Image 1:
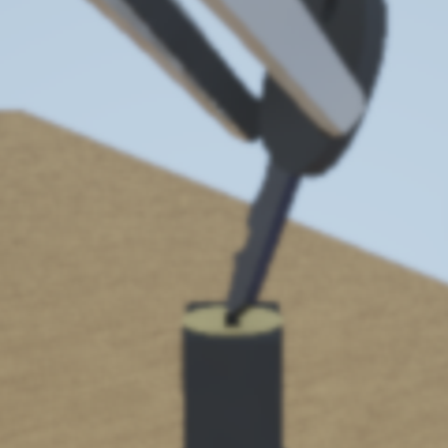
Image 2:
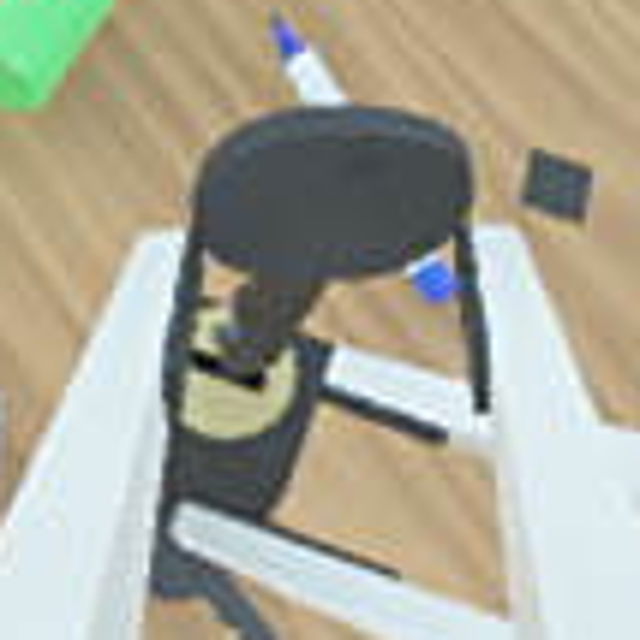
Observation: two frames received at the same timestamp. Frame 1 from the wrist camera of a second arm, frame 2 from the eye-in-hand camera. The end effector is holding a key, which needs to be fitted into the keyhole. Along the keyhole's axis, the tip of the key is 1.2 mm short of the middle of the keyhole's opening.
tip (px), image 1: (232, 311)
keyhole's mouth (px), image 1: (232, 320)
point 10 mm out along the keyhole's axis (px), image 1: (231, 247)
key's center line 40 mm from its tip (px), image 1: (337, 17)
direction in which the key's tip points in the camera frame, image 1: [-0.33, 0.82, 0.46]
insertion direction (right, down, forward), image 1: [0.00, 0.91, 0.41]
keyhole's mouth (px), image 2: (228, 371)
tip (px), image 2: (230, 368)
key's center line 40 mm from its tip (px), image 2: (356, 158)
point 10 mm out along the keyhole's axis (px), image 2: (236, 350)
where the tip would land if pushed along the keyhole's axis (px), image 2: (229, 370)
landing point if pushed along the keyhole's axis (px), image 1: (233, 320)

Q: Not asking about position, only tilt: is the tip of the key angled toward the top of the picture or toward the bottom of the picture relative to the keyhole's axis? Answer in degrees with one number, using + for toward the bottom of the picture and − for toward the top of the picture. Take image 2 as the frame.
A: 16

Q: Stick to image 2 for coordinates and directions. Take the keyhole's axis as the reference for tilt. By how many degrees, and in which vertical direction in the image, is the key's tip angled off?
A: 16° down

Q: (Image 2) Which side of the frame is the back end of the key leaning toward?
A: Right

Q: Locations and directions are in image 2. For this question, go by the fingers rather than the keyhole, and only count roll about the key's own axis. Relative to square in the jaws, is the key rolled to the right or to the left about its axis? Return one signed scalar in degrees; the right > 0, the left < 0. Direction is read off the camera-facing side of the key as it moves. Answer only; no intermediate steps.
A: 5

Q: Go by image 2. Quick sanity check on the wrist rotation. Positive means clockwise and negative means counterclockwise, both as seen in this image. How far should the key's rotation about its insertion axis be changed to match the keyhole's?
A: 21°

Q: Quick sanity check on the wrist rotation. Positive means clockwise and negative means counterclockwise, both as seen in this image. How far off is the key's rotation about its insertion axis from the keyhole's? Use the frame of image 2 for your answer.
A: -21°
